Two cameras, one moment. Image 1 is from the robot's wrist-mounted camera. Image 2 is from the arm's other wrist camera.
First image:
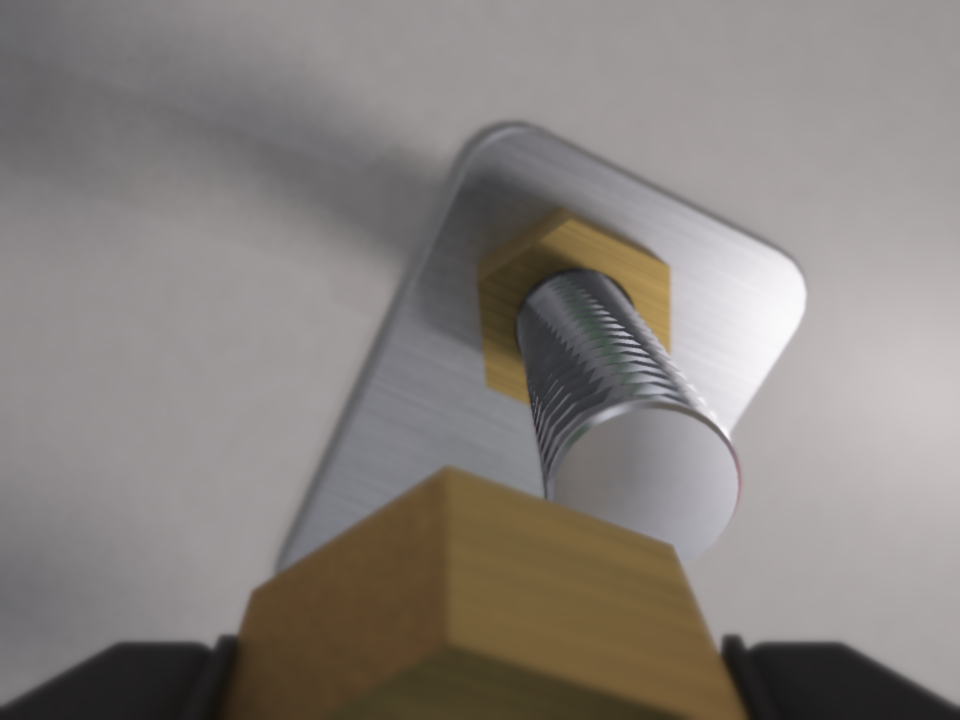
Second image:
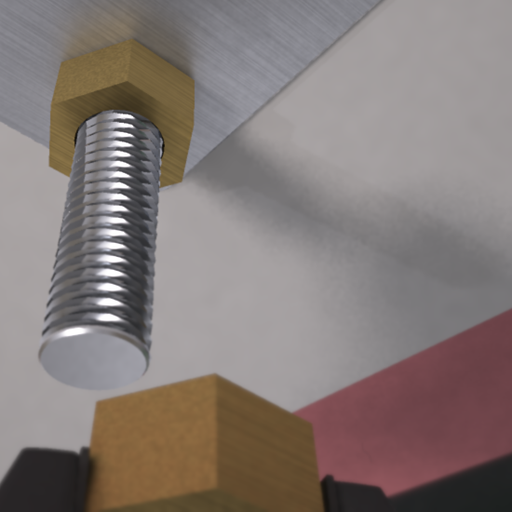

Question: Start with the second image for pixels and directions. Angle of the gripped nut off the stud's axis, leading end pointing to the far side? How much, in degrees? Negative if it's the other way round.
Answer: 6
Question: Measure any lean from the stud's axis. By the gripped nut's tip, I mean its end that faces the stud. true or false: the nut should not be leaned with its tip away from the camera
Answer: true
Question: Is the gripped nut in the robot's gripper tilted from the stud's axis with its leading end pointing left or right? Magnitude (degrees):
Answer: Right, 1 degree
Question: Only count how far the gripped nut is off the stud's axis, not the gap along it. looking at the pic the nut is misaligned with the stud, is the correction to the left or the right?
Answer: to the left
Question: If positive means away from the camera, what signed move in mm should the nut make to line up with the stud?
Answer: +2.5 mm
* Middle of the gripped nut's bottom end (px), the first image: (474,654)
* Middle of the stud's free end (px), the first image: (645,494)
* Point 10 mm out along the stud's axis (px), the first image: (676,568)
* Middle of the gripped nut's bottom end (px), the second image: (196,445)
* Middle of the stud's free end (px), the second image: (93,363)
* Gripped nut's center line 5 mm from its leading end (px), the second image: (195,484)
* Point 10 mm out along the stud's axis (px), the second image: (85,431)
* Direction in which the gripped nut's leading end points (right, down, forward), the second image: [0.02, -0.60, 0.80]
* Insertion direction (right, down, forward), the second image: [0.00, -0.69, 0.73]
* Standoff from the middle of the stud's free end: 12.5 mm
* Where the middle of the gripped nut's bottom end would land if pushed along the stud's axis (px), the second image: (196,357)
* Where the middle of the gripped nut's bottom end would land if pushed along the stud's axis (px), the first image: (475,547)
